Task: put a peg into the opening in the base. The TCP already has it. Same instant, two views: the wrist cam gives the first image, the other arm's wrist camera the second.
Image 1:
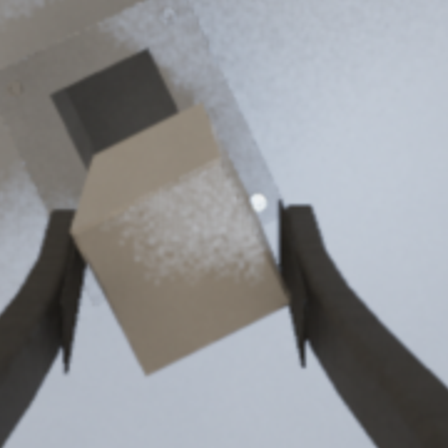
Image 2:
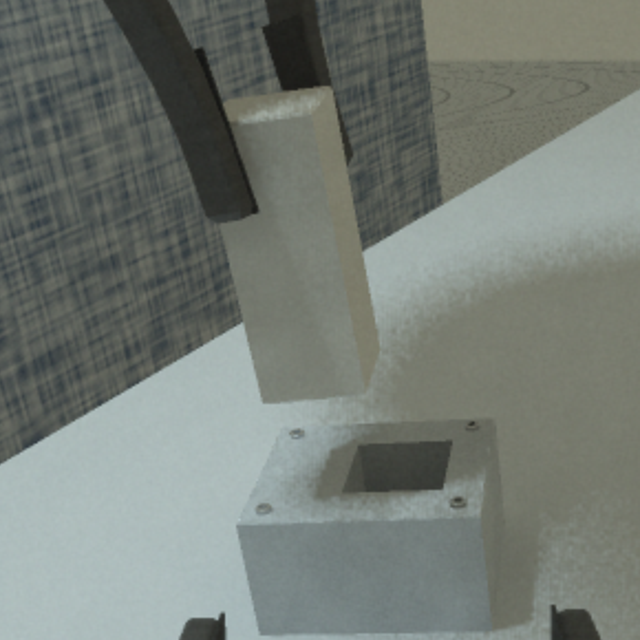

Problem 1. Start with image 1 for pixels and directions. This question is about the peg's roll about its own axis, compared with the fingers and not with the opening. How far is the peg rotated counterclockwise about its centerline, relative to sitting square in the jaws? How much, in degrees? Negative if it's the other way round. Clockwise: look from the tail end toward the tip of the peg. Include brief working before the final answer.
Across its tip, its midline runs from x=124, y=206 to x=225, y=156
Square in the fingers, that would run from x=118, y=182 to x=231, y=179
So it's rolled about 25° counterclockwise
Answer: +25
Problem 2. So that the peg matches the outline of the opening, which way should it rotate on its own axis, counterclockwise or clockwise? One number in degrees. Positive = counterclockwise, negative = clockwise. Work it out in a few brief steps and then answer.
Across its tip, its midline runs from x=124, y=206 to x=225, y=156
Matched to the opening, that would run from x=123, y=205 to x=225, y=156
So it's rolled about 1° counterclockwise
Answer: -1
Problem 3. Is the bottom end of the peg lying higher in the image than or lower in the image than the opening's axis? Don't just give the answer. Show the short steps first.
Tip at x=174, y=181, opening at x=122, y=120
Gap along the axis ≈ 27.8 mm
Pushed straight in, it lands at x=175, y=161
Its miss has a component of 41.2 px down in the image
Scale that way ≈ 4.43 px/mm
Offset = 41.2 / 4.43 = 9.3 mm
Answer: Lower
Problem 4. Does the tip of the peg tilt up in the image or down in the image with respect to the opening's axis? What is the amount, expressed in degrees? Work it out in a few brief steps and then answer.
Tip at x=174, y=181
50 mm back along its center line: x=180, y=244
If it were straight, that would be at x=173, y=233
The difference has a component of 11.1 px down in the image
At about 6.39 px/mm, that's 11.1 / 6.39 = 1.7 mm
Its tail end leans asin(1.7 / 50) = 2° that way, so its tip points up in the image
Answer: Up, 2°
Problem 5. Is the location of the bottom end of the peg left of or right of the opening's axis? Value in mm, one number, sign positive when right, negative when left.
+11.8
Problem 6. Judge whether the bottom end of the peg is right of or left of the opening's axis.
Right
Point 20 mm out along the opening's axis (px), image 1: x=117, y=130
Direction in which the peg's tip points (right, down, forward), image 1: [-0.04, -0.08, 1.00]
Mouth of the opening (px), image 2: x=398, y=466
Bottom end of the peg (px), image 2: x=323, y=378
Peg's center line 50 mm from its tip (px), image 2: x=279, y=169
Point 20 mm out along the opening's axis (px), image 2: x=388, y=393
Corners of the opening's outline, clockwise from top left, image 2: x=358, y=444, x=453, y=440, x=442, y=489, x=341, y=493
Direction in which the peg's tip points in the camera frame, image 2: [0.16, 0.87, 0.46]
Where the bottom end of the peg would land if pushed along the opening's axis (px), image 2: x=340, y=481
